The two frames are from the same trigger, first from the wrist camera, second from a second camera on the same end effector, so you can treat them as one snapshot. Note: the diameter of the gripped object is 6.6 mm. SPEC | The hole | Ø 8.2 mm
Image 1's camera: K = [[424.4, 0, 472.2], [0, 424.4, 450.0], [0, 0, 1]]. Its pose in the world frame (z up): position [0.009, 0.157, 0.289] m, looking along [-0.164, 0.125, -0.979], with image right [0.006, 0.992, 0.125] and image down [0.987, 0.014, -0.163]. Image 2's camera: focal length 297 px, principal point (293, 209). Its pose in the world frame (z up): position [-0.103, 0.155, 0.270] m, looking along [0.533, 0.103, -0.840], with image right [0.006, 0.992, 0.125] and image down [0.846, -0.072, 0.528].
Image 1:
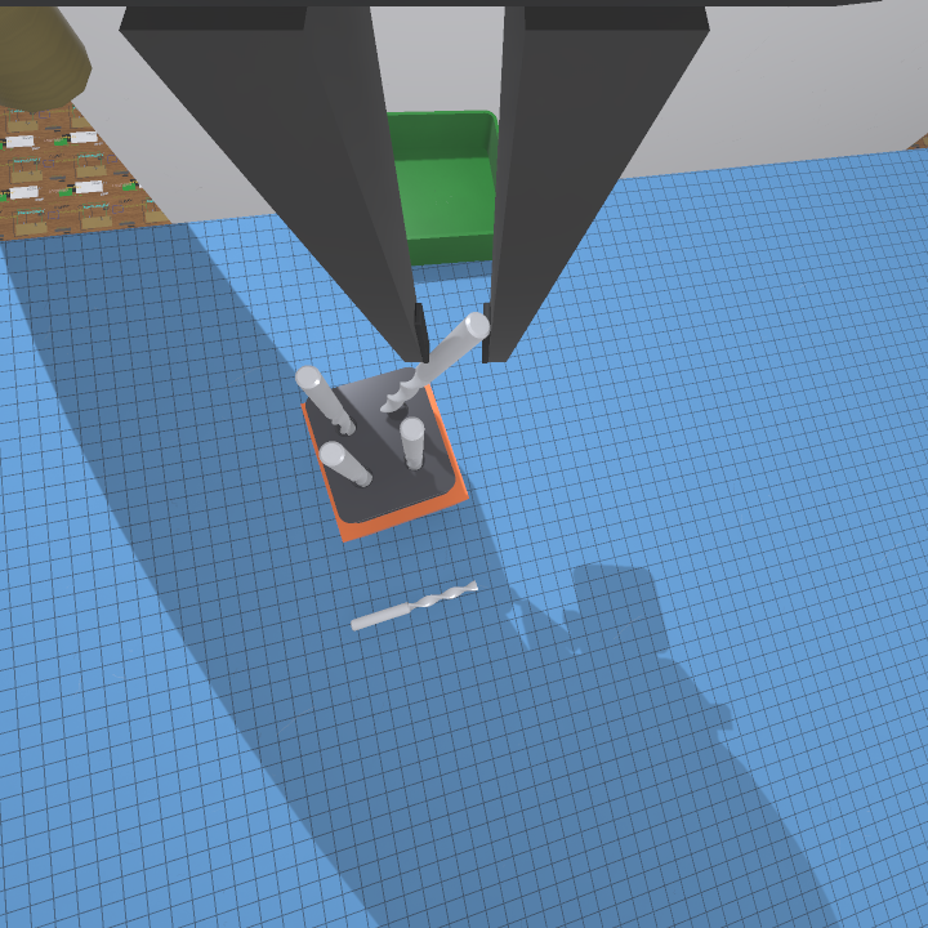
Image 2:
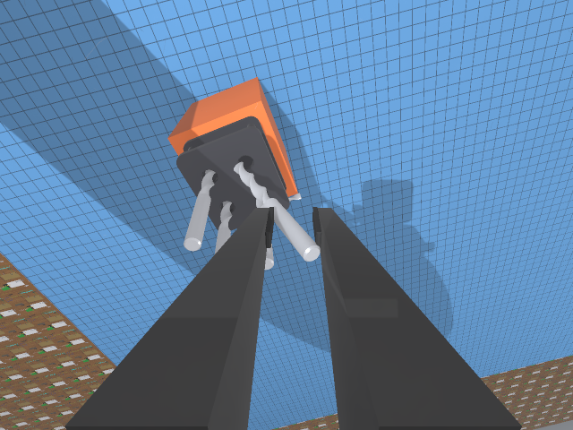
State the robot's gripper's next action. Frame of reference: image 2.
Swing the gripped object's rear end 19° left and 3° farther from the camera, pivoting on its leading end. Move the gripped object 4.0 mm right. Then push it straight in.
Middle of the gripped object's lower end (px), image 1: (387, 407)
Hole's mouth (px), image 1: (397, 410)
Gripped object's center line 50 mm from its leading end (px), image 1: (431, 367)
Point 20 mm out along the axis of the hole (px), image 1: (395, 396)
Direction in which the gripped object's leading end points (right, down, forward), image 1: [-0.45, 0.15, 0.88]
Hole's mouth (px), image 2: (245, 162)
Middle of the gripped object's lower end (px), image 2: (238, 166)
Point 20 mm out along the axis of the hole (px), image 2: (245, 178)
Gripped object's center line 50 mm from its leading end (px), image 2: (275, 209)
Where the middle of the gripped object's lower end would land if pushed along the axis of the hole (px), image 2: (238, 163)
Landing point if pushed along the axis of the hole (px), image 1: (387, 409)

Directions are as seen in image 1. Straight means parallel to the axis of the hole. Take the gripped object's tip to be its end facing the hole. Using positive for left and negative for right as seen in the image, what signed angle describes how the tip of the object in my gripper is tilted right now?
19°

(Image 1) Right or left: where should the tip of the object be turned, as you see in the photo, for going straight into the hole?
right
